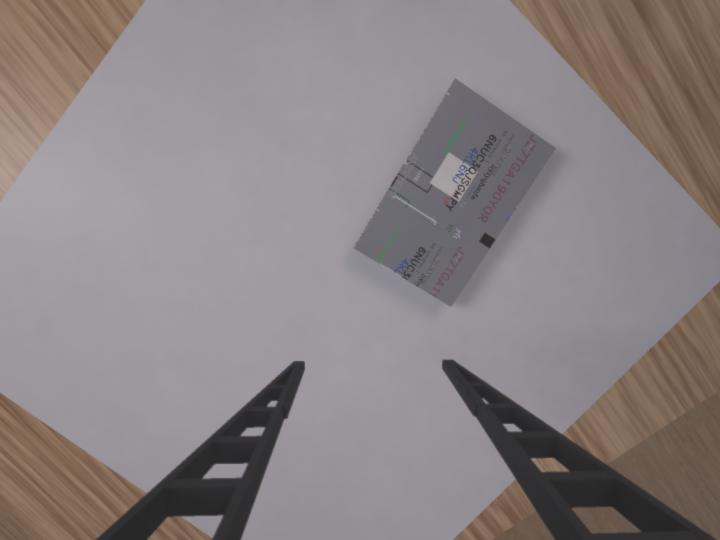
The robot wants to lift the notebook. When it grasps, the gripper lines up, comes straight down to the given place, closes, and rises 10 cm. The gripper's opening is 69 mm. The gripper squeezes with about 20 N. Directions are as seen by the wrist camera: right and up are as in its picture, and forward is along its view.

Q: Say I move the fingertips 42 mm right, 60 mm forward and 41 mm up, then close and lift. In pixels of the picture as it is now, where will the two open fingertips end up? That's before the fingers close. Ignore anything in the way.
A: (380, 279) and (475, 279)

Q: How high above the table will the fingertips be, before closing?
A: 6 mm

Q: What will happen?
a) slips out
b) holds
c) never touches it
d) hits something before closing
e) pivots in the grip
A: a

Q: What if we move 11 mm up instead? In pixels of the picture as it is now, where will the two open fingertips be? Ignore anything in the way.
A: (304, 343) and (441, 342)

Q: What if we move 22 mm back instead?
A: (294, 383) and (457, 381)
